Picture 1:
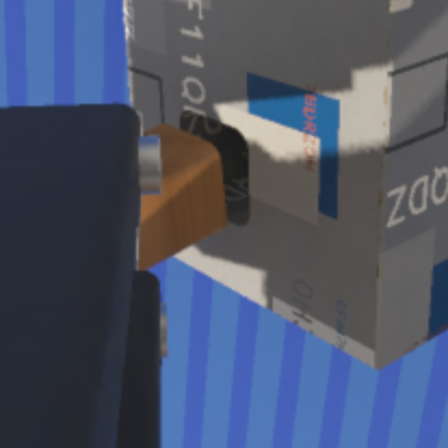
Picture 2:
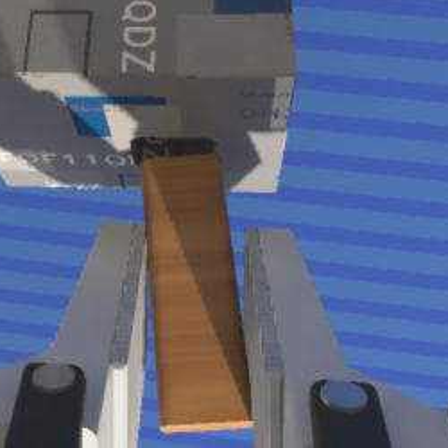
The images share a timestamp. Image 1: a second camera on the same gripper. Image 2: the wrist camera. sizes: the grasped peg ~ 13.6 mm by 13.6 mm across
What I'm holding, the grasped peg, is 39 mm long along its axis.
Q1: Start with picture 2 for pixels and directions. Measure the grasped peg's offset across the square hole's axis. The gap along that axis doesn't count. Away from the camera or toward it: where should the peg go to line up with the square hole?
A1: Toward it
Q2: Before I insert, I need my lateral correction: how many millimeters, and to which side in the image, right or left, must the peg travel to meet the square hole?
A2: 1 mm, left
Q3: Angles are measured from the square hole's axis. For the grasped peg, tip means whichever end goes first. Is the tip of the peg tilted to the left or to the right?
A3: The tip is tilted to the left.
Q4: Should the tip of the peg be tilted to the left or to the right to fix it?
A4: The tip should be tilted to the right.
